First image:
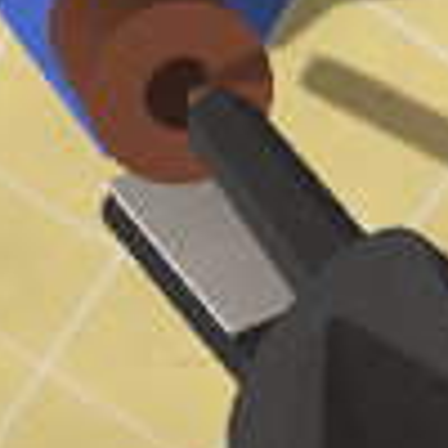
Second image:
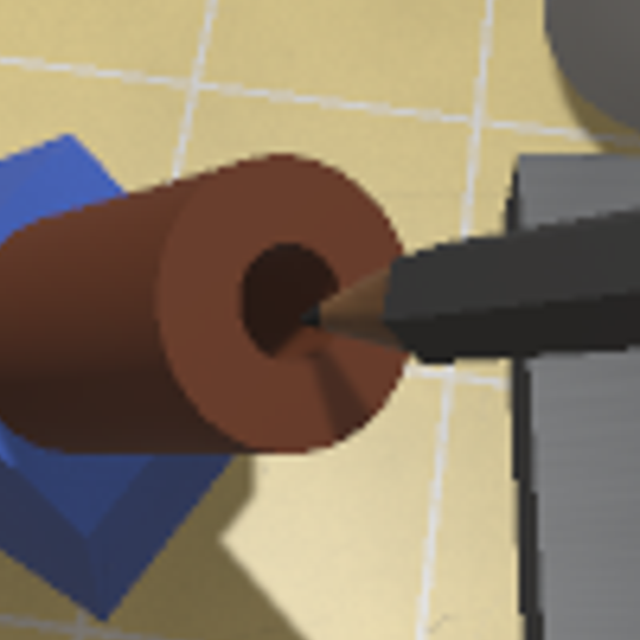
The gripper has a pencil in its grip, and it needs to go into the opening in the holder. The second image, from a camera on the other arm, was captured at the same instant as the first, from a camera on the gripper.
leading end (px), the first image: (193, 87)
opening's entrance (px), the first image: (181, 93)
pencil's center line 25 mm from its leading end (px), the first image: (239, 146)
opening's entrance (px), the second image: (291, 302)
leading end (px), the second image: (304, 319)
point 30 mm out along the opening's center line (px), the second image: (571, 263)
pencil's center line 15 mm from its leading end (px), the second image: (429, 303)
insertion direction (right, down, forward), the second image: [-0.51, 0.11, 0.85]
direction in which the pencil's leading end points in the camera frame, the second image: [-0.51, 0.11, 0.85]
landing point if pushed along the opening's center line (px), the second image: (303, 319)
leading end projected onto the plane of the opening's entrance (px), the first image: (193, 87)
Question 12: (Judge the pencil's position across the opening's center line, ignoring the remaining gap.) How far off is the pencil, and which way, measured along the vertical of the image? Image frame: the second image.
1 mm toward the bottom
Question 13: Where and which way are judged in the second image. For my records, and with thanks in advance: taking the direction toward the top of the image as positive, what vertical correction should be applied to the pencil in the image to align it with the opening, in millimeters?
+1 mm
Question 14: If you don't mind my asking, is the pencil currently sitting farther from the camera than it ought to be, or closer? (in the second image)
farther
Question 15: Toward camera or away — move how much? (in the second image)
1 mm toward the camera.
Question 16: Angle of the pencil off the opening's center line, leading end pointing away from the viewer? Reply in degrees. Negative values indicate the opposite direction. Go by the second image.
0
